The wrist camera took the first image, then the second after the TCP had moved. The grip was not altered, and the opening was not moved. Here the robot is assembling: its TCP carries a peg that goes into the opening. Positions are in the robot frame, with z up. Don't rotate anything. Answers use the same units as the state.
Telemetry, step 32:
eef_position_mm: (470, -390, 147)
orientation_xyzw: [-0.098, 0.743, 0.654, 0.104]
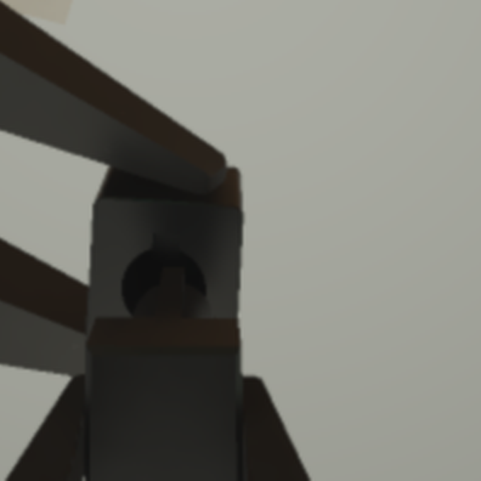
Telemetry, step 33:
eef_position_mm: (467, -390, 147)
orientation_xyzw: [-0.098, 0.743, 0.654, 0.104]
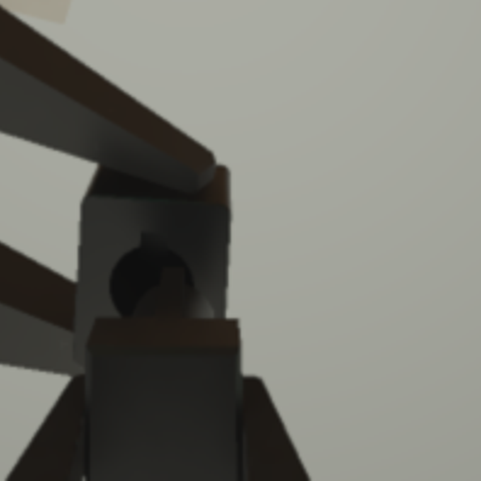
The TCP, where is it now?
(467, -390, 147)
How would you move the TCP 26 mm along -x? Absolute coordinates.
(441, -390, 147)
